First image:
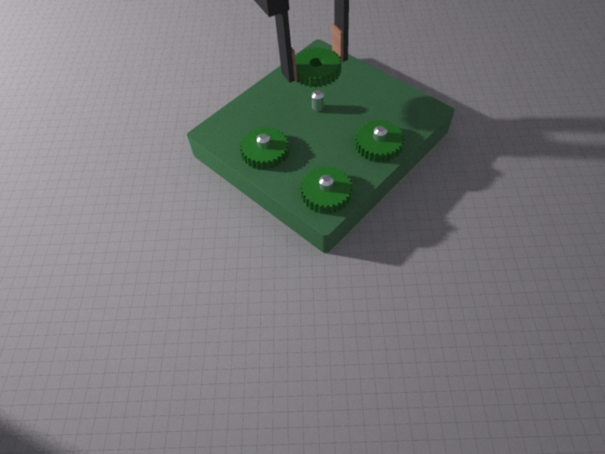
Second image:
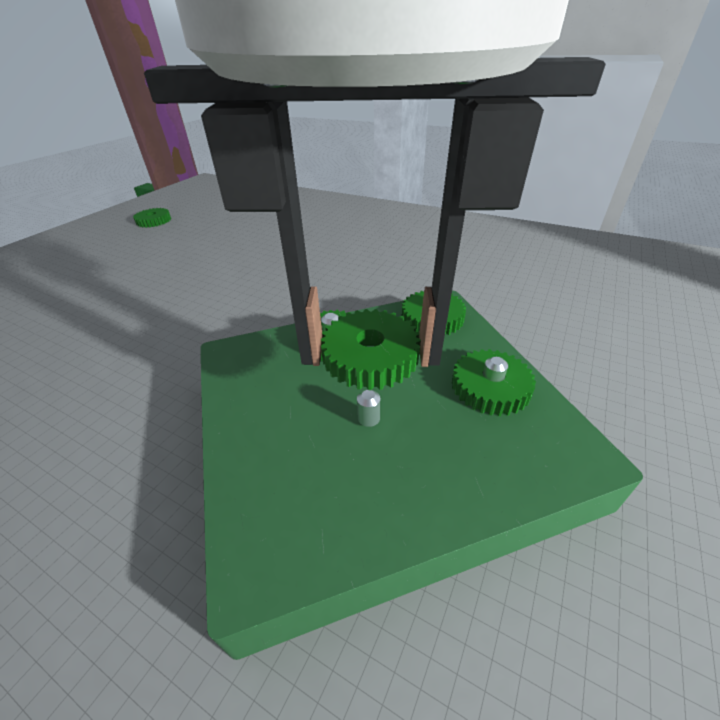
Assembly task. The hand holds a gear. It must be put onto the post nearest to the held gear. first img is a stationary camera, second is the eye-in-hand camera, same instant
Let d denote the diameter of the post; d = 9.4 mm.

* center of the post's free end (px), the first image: [317, 92]
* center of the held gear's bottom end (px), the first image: [316, 71]
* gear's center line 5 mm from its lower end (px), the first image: [316, 65]
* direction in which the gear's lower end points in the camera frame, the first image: [0.06, 0.57, 0.82]
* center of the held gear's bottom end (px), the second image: [370, 355]
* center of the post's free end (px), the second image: [368, 394]
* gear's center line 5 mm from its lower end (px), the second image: [370, 344]
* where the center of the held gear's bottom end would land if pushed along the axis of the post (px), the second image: [371, 393]
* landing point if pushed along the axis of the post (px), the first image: [317, 93]

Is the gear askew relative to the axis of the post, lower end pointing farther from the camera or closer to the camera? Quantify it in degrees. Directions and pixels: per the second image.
2° farther

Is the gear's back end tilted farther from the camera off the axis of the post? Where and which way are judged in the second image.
no
